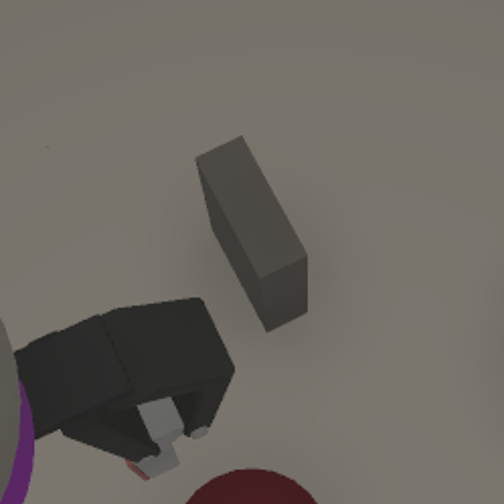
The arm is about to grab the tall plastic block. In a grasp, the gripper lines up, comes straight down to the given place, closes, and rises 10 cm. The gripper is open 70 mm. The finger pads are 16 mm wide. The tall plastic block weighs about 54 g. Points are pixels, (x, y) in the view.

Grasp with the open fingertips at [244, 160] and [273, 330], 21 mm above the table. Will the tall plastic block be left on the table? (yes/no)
no
